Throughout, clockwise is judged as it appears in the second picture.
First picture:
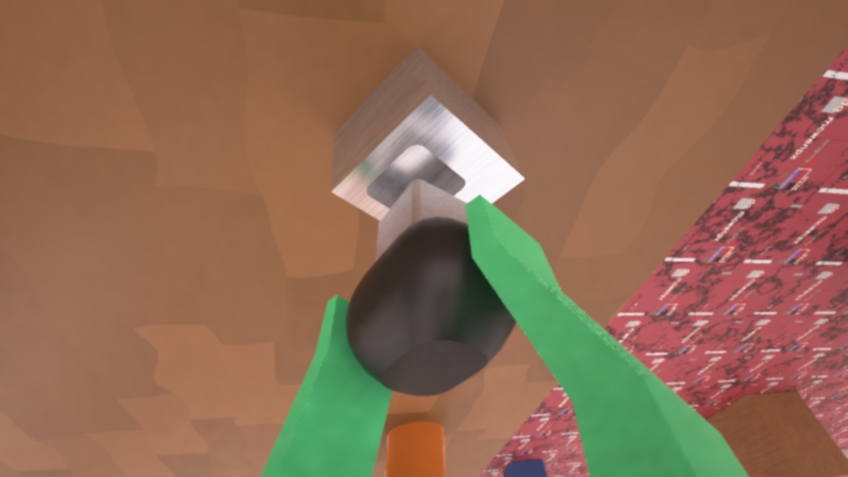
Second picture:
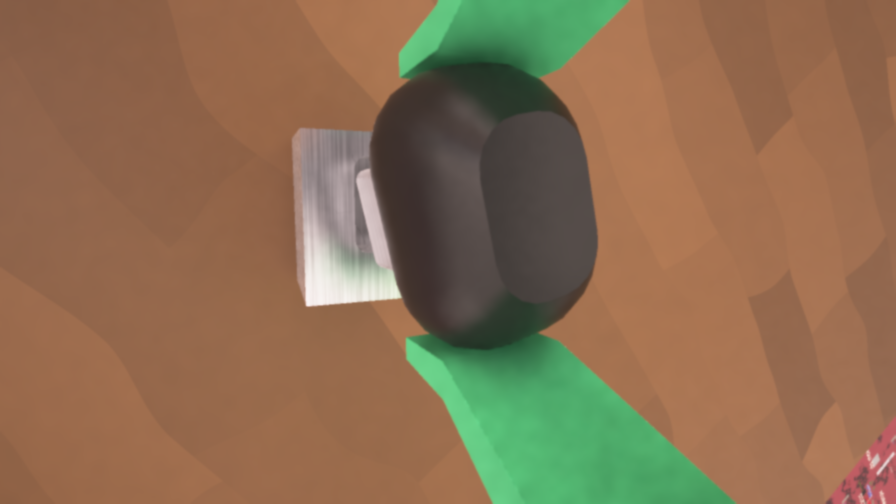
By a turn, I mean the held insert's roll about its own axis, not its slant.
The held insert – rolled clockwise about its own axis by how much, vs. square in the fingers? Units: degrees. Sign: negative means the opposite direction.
-12
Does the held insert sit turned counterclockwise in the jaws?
yes
